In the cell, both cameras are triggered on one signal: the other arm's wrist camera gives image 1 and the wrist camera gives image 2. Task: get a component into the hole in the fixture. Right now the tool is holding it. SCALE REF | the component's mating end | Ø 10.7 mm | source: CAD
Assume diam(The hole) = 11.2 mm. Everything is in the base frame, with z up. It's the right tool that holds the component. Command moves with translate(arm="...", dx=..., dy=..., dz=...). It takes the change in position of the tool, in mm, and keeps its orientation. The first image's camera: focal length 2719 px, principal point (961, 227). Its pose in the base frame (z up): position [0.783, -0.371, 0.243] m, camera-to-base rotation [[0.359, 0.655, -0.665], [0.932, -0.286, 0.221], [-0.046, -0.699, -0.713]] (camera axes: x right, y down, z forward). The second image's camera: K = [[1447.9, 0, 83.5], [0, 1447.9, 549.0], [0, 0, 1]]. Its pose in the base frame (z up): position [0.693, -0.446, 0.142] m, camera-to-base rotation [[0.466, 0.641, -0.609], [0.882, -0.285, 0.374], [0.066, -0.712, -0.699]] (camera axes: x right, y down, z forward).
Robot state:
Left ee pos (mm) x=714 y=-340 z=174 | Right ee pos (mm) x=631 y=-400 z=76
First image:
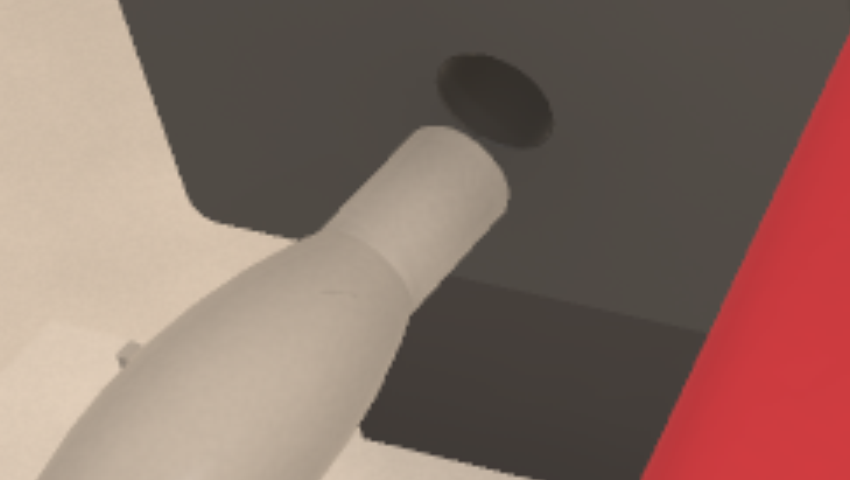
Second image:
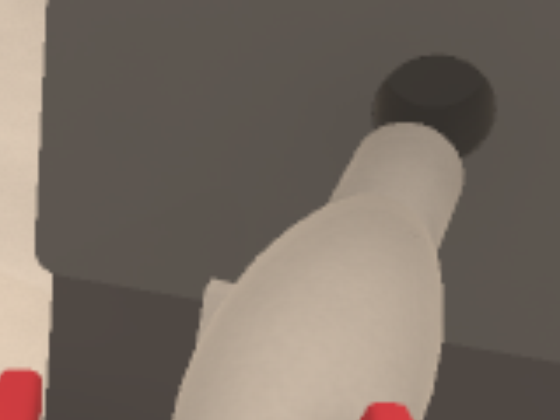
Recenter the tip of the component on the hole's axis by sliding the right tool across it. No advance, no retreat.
translate(arm="right", dx=1, dy=1, dz=4)
